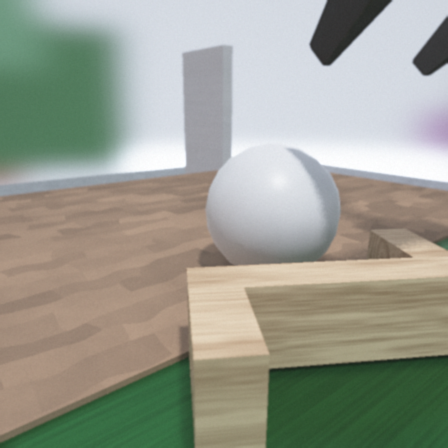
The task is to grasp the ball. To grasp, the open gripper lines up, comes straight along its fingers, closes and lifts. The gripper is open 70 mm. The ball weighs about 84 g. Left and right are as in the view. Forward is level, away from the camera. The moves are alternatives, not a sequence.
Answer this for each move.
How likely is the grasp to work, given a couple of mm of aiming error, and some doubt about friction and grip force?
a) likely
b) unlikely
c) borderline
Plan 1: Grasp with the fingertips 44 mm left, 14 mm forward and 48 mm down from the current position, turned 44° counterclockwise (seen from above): c
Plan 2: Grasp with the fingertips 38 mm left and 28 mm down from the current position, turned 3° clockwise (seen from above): b
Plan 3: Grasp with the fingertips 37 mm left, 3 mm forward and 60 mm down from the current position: a
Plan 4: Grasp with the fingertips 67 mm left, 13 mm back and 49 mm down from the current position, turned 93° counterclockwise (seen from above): b
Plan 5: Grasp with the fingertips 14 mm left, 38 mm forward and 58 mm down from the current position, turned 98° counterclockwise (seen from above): b
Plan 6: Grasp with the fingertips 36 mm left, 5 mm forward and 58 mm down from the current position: a
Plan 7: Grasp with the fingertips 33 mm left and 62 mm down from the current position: a
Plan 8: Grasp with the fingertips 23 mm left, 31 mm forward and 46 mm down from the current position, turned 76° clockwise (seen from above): b
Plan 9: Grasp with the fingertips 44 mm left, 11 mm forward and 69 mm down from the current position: a
